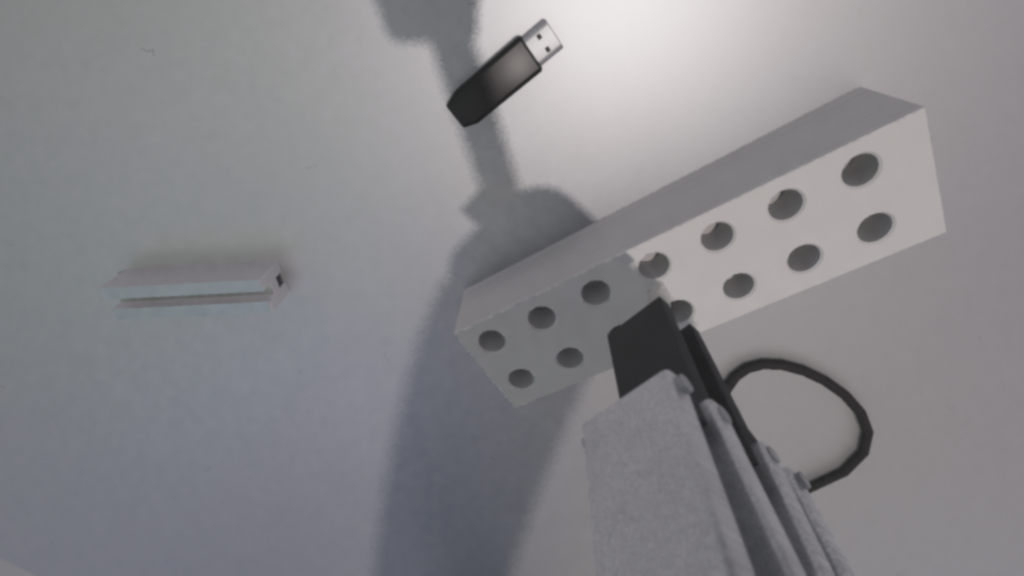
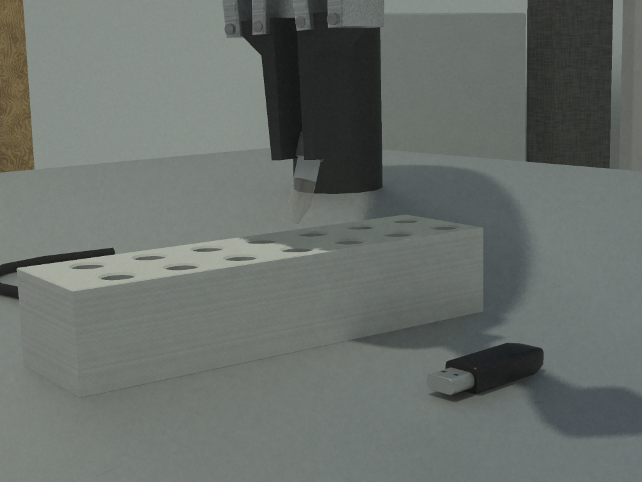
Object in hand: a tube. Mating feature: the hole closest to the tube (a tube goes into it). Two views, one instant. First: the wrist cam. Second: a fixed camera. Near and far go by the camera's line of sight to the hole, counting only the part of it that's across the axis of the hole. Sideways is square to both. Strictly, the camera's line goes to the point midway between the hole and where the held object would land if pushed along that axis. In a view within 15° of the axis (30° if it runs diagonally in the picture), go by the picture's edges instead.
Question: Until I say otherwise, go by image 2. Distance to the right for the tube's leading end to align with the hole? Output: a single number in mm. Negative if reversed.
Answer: 0.2
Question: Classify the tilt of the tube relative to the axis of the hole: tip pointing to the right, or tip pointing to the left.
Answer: Left
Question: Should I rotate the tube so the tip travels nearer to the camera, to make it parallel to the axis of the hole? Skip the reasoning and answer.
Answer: No
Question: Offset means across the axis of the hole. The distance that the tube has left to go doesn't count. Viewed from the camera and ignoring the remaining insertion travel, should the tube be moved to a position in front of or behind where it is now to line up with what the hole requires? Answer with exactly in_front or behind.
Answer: in_front
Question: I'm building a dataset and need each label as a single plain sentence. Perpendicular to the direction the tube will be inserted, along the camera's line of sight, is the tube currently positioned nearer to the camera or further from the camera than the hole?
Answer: It is positioned further from the camera.
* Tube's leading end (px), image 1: (659, 282)
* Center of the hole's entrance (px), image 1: (654, 266)
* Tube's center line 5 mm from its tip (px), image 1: (658, 291)
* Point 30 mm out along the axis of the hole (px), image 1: (672, 309)
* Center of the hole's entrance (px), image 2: (296, 249)
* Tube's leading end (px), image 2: (295, 223)
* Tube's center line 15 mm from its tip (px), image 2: (303, 186)
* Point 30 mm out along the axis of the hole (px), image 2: (294, 173)
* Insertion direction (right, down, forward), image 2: [0.02, 0.98, 0.17]
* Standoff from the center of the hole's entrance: 10.1 mm
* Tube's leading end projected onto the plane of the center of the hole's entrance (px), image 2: (296, 248)
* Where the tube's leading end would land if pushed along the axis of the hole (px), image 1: (654, 269)
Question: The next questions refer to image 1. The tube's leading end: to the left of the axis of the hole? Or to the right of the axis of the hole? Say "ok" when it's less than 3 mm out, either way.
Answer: ok
